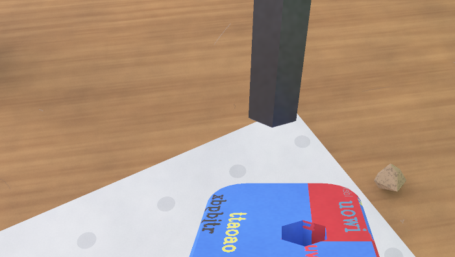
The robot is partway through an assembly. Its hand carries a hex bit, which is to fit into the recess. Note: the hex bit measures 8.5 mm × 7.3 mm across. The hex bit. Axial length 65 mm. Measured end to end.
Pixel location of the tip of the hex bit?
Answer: (272, 114)
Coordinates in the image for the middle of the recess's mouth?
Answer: (304, 232)
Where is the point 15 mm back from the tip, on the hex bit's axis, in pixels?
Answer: (280, 22)
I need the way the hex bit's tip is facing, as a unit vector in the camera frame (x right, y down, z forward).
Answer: [-0.09, 0.75, 0.66]
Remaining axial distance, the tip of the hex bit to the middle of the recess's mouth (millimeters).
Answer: 20 mm
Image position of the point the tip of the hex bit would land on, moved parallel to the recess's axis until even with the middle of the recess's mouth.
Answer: (273, 226)
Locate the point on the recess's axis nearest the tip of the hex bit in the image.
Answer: (306, 117)
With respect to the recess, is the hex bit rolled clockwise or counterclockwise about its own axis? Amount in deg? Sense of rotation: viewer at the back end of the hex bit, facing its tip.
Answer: counterclockwise, 1 degree
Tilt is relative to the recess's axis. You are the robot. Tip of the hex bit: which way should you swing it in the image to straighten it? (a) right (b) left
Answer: a
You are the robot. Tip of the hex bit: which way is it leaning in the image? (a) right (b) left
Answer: b
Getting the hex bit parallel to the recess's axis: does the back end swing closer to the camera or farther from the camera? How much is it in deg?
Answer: farther, 18 degrees
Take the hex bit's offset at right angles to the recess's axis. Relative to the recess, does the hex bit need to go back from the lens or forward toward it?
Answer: Forward toward the lens, 2 mm.
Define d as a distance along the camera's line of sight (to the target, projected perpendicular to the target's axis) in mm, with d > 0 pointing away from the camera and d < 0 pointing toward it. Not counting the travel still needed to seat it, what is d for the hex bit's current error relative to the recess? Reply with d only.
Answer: 2
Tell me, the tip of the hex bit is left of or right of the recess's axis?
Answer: left
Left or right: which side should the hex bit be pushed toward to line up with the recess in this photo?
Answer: right
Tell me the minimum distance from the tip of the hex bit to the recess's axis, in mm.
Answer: 6 mm
